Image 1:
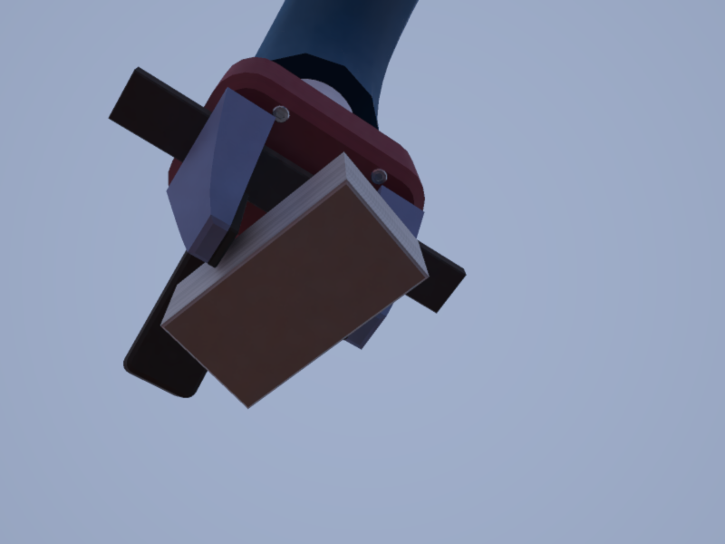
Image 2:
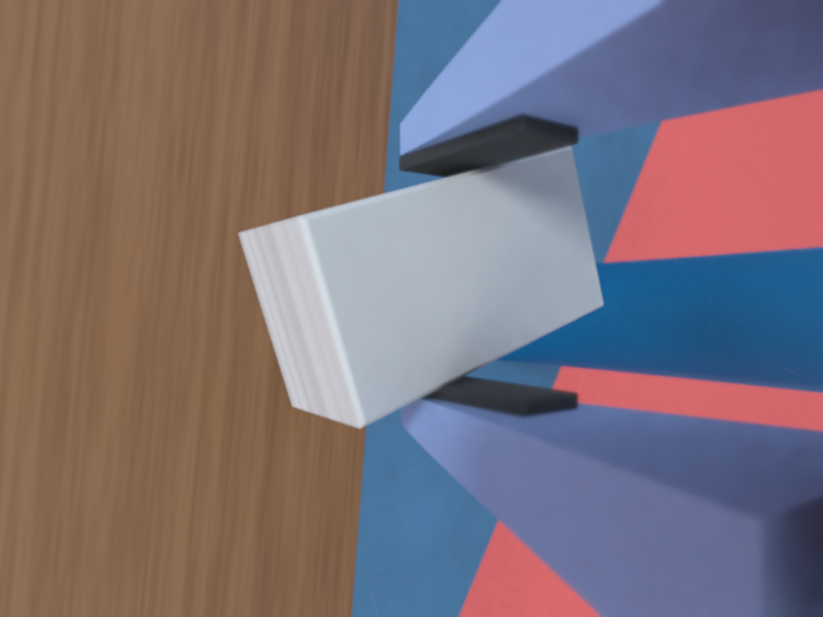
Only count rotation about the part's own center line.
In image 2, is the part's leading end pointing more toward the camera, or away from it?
Away
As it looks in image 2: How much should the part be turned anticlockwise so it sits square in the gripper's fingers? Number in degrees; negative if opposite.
-18
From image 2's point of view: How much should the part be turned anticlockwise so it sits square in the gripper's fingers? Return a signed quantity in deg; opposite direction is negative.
-18
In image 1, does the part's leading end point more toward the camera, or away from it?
Toward
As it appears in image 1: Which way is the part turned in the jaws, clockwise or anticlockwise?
Clockwise
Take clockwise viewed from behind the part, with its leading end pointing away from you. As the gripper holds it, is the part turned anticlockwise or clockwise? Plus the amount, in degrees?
18° anticlockwise
